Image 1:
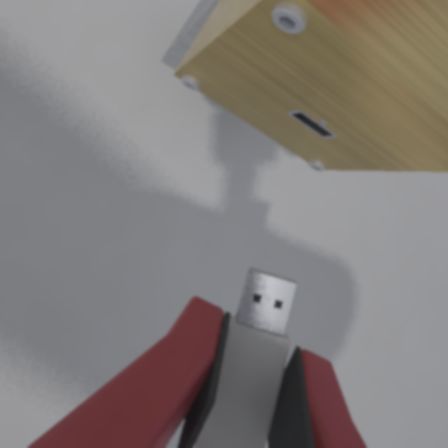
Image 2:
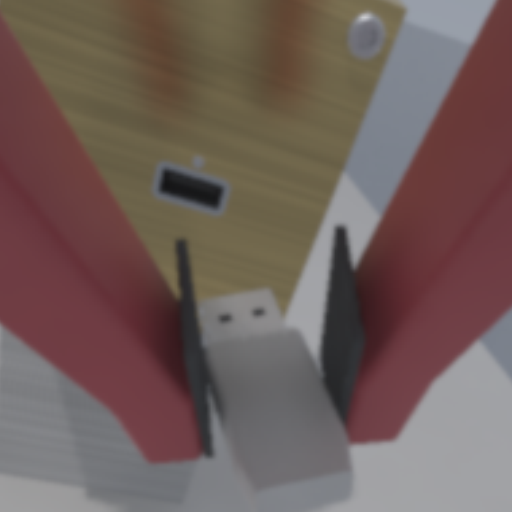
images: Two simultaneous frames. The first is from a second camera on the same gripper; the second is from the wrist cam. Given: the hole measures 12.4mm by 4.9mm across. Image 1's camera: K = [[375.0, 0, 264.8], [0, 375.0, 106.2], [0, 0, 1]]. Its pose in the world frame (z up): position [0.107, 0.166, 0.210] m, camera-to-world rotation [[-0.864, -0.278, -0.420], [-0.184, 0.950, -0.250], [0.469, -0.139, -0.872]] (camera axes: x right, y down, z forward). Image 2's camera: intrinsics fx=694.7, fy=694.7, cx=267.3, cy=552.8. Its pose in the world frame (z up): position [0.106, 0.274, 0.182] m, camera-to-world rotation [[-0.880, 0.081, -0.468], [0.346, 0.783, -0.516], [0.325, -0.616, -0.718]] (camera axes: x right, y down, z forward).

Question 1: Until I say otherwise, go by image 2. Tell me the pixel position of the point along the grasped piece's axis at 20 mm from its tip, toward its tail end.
(265, 387)

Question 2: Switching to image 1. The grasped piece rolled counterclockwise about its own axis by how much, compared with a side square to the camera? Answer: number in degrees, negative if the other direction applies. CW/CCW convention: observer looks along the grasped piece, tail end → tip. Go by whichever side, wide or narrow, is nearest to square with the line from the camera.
-11

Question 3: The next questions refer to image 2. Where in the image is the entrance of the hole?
(191, 189)

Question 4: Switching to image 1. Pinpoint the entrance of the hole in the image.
(312, 124)

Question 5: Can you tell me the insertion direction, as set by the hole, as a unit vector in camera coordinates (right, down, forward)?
[0.42, -0.83, 0.36]

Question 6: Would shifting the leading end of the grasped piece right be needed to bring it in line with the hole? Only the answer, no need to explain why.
no

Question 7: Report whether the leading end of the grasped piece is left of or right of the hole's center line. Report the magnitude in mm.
5.9 mm right

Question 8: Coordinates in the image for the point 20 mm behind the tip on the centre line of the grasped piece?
(249, 363)

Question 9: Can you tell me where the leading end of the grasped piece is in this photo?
(272, 274)

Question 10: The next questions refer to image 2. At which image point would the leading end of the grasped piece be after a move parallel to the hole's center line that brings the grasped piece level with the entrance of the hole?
(223, 194)

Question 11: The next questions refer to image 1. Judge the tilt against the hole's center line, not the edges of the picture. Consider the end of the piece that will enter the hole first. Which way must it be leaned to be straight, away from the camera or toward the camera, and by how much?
Away from the camera, 7°

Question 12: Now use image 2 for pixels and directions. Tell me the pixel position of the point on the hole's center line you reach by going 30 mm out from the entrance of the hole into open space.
(194, 268)

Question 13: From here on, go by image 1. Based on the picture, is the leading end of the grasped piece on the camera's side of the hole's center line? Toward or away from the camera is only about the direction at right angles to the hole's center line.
no

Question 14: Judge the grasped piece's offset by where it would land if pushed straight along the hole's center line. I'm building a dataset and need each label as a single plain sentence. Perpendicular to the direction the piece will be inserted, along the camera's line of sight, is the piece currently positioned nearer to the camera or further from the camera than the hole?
It is positioned further from the camera.

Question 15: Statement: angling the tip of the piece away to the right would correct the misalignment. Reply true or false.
true

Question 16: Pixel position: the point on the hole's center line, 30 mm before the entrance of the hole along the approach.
(268, 225)

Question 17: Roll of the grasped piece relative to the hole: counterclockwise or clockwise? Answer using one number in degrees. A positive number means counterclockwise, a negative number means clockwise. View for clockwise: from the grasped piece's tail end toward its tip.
21

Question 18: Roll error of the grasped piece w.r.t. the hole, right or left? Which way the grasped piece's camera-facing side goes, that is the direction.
left

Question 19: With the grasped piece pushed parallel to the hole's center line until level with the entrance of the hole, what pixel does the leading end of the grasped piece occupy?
(330, 135)

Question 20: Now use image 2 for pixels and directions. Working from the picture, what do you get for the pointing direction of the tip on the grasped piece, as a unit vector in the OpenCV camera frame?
[-0.25, -0.80, 0.54]

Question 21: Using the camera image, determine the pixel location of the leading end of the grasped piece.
(234, 305)

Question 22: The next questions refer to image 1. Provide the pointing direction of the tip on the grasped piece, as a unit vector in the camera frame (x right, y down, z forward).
[0.28, -0.92, 0.27]

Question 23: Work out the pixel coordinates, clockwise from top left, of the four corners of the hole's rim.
(291, 114), (300, 111), (333, 135), (323, 136)
